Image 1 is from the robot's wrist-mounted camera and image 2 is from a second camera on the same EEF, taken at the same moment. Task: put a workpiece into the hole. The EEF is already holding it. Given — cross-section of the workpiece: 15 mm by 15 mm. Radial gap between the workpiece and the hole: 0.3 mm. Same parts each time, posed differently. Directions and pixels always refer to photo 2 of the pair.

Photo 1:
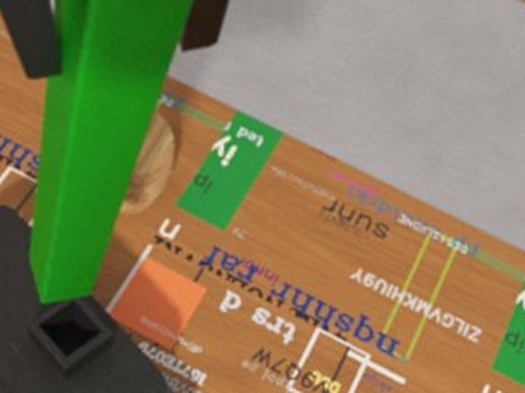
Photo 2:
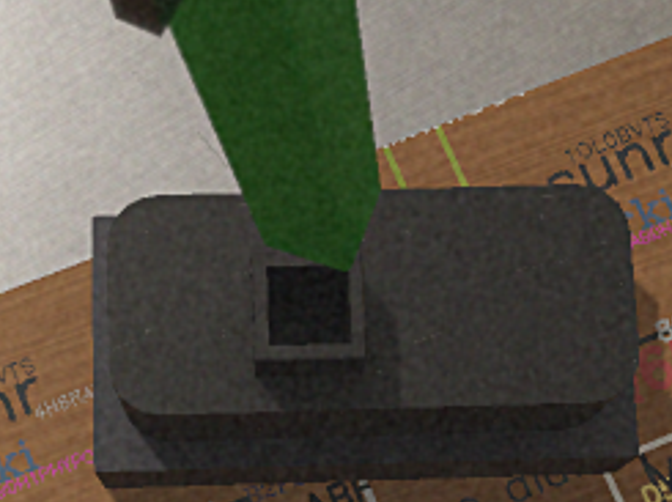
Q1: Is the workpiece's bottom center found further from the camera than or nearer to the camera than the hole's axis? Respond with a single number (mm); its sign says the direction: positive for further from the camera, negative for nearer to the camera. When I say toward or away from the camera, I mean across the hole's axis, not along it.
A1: 1.6
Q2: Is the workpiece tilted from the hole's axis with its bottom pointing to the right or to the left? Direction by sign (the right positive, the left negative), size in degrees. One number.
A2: 9
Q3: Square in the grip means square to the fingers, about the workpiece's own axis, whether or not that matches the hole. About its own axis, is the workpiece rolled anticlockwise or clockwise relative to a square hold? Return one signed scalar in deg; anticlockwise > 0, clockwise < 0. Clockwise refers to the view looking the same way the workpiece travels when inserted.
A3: 4
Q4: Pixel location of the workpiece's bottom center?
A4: (321, 214)
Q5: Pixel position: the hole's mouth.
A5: (309, 304)

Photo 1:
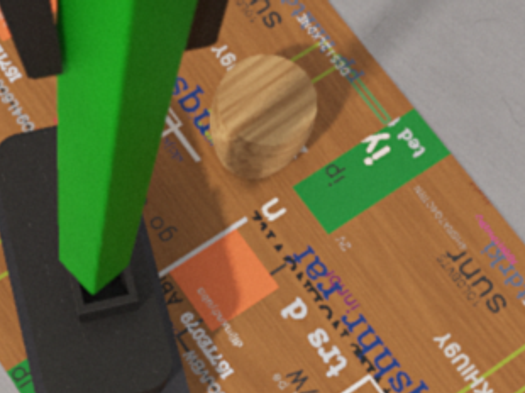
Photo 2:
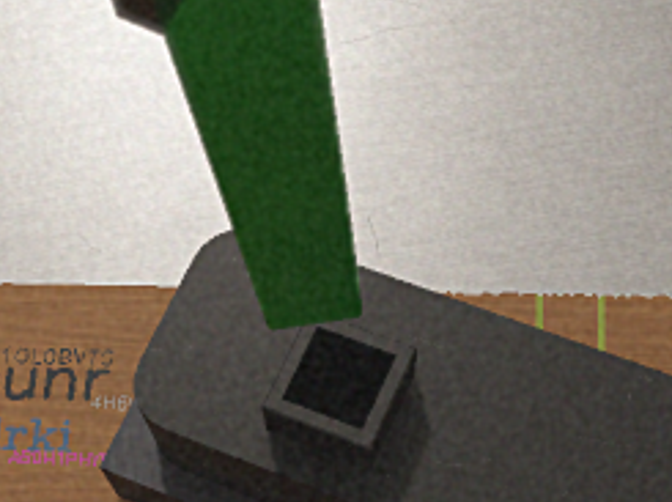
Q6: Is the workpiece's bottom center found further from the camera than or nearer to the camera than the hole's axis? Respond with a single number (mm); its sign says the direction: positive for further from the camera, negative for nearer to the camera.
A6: 4.0
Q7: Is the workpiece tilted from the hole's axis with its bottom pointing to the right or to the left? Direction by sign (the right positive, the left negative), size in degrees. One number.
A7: 3
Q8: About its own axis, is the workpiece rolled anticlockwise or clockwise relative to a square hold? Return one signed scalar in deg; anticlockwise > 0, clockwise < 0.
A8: 31
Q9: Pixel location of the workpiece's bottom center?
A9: (310, 279)
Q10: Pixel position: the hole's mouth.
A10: (339, 377)
